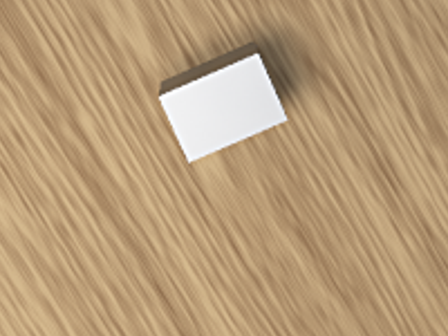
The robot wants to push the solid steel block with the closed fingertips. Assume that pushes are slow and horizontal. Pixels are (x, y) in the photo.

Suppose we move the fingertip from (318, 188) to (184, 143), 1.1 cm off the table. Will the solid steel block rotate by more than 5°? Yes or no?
Yes
